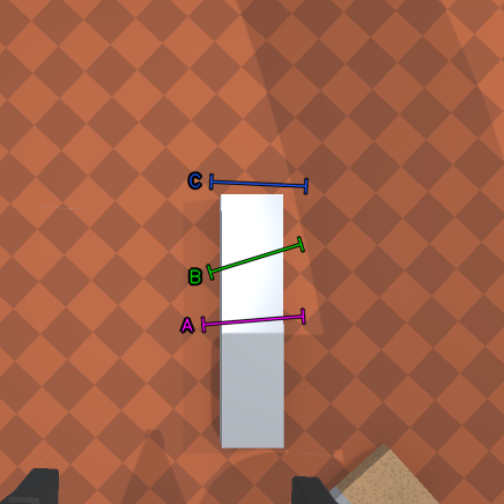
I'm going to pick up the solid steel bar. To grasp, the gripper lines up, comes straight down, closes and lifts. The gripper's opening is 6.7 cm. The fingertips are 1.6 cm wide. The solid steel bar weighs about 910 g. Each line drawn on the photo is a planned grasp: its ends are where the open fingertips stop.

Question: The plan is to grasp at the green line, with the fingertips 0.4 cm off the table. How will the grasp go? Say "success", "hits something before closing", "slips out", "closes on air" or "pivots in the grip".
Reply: pivots in the grip
